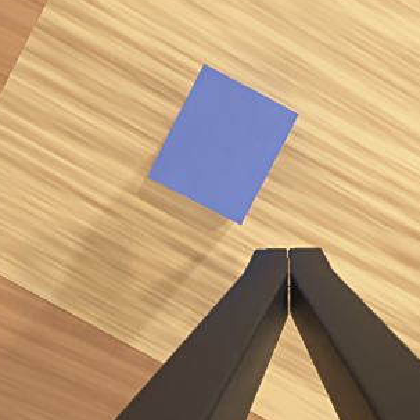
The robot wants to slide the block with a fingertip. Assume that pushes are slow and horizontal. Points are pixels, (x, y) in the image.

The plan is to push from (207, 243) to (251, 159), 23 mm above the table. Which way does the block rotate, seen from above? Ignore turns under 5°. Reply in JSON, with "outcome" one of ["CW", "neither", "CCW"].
{"outcome": "CCW"}
